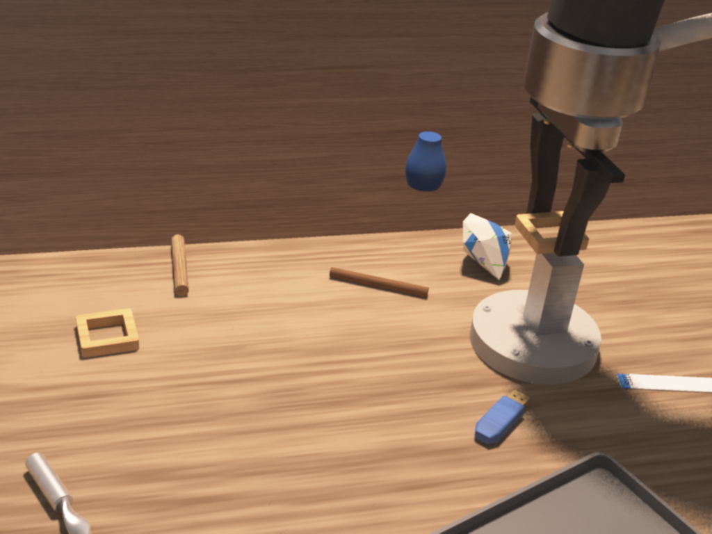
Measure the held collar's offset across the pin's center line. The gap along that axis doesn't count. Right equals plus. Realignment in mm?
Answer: 10 mm
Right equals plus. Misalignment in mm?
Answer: -10 mm
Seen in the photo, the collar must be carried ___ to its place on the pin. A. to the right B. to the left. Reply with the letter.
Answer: A
